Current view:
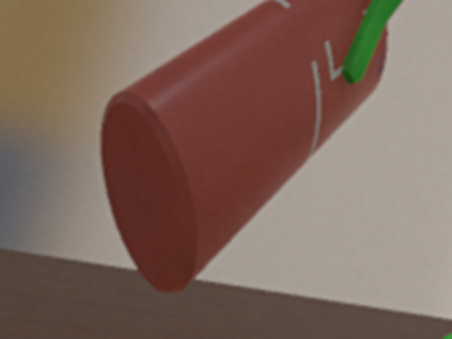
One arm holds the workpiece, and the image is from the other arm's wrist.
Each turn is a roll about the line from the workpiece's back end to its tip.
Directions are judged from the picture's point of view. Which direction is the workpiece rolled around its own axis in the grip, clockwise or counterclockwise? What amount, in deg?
4° clockwise
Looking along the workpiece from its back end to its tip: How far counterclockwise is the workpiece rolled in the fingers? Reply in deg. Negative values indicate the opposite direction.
4
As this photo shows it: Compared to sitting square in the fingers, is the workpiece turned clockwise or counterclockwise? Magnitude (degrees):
4° clockwise
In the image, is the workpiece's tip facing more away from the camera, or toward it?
toward
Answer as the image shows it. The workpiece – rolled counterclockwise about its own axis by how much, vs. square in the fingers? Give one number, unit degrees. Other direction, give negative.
-4
